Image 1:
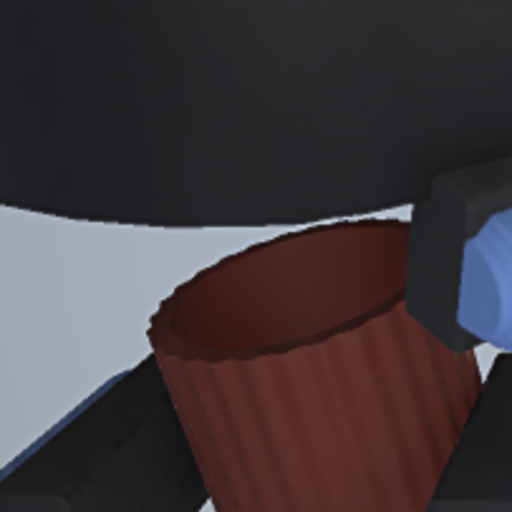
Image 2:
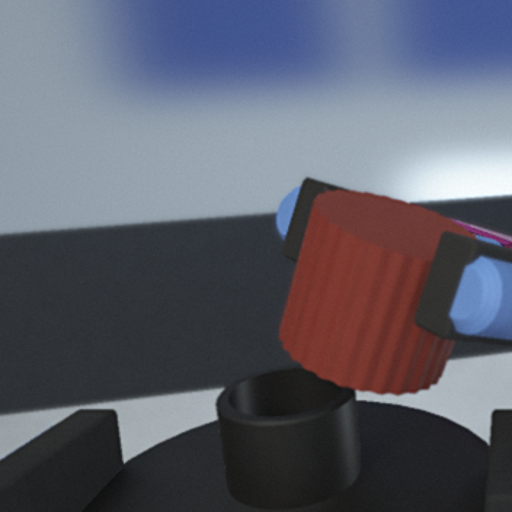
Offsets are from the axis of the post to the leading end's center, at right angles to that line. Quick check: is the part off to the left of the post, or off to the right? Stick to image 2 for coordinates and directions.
It's off to the right.

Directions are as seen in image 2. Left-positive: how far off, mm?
-11.6 mm

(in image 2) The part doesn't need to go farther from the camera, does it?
No, it doesn't.

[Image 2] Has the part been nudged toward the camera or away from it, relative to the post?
Away from it

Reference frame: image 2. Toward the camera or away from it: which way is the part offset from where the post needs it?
Away

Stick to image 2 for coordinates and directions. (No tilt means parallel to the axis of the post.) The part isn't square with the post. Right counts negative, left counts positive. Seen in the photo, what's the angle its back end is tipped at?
-18.2°

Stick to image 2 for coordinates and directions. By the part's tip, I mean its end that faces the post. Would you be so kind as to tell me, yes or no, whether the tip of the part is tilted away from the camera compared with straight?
Yes
